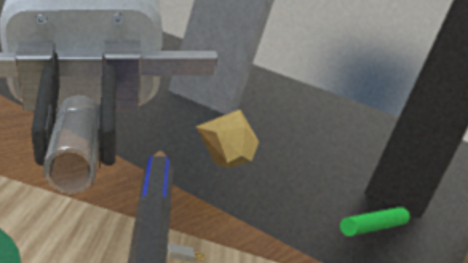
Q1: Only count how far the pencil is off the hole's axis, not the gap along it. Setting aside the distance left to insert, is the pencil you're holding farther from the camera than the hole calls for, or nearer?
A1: Nearer
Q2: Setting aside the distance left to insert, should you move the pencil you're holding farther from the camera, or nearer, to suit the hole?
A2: Farther
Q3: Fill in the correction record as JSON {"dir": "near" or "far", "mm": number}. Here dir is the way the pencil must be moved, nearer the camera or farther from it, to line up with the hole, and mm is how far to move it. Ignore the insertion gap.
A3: {"dir": "far", "mm": 9}
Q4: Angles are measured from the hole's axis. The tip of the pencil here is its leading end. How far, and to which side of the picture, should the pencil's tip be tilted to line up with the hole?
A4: 6.6° to the left
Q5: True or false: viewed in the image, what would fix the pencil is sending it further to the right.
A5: False
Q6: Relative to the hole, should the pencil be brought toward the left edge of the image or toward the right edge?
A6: It should be brought toward the left edge.
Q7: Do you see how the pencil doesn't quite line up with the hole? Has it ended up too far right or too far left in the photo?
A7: It's ended up too far right.
